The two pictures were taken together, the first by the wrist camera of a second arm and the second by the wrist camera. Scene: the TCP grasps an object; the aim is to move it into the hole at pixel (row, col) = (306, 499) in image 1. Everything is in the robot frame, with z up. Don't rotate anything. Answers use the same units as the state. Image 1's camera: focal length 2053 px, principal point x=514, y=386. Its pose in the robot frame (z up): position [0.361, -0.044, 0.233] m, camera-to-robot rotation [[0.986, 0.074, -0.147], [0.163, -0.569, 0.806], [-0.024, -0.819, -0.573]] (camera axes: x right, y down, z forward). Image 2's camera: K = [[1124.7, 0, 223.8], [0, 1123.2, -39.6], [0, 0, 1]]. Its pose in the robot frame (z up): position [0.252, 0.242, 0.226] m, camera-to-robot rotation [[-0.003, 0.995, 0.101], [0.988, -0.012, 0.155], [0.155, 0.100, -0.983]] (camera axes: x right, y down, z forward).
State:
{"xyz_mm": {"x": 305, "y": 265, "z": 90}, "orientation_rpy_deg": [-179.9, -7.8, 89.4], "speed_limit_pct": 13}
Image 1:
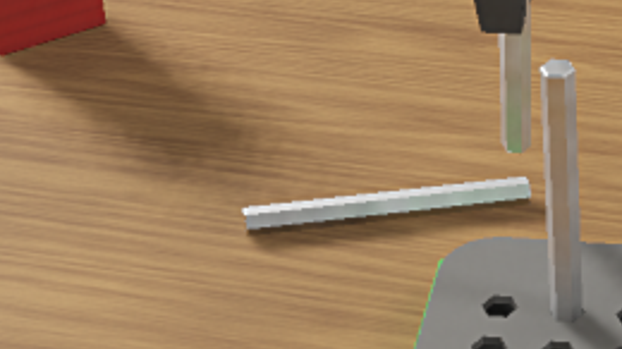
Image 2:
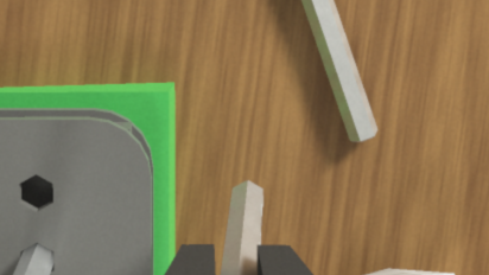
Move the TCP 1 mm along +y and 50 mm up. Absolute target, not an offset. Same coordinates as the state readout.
{"x": 305, "y": 266, "z": 140}
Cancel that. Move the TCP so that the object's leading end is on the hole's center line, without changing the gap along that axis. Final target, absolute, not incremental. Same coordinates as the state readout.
{"x": 307, "y": 232, "z": 85}
